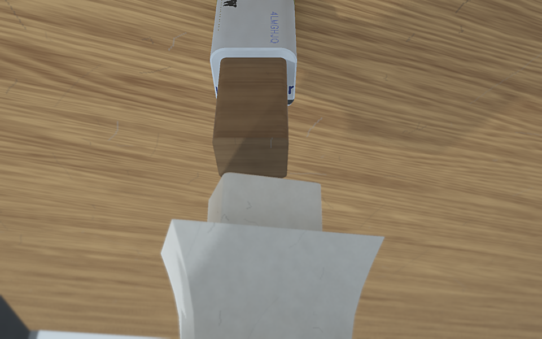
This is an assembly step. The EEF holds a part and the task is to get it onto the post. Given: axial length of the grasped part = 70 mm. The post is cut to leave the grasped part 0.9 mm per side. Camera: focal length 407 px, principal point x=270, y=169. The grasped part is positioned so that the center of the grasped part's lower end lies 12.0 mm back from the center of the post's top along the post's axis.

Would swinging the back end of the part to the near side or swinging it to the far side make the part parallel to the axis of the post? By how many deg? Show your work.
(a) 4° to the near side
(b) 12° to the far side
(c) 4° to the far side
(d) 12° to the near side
If it were straight, the part would be seen about 60° from end-on
It's seen about 72° from end-on
Its back end leans 72 - 60 = 12° to the far side, so its leading end points to the near side
So: d
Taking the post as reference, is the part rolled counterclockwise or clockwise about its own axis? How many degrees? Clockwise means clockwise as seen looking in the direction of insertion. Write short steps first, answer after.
Across its leading end, its midline runs from x=215, y=187 to x=304, y=197
Matched to the post, that would run from x=214, y=192 to x=307, y=192
So it's rolled about 17° clockwise
So: 17° clockwise
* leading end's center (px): x=261, y=192
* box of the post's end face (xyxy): [211, 137, 289, 178]
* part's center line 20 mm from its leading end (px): x=260, y=262
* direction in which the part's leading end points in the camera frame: [0.01, -0.93, 0.37]
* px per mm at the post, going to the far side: 1.8
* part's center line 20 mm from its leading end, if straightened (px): x=260, y=258
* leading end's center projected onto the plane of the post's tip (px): x=261, y=158
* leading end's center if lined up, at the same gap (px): x=250, y=193
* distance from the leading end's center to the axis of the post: 3.2 mm
